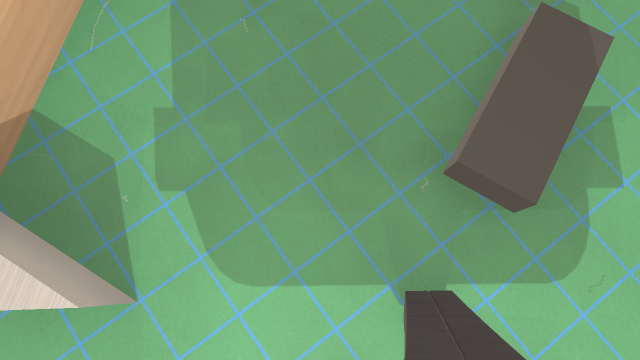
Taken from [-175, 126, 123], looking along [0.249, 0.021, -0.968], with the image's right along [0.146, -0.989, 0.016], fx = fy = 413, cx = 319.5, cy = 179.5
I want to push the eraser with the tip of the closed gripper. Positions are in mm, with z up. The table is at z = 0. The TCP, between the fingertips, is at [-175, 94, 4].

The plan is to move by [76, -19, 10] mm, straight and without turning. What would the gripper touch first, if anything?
The eraser

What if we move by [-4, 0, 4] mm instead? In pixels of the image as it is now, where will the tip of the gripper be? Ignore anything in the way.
[429, 318]
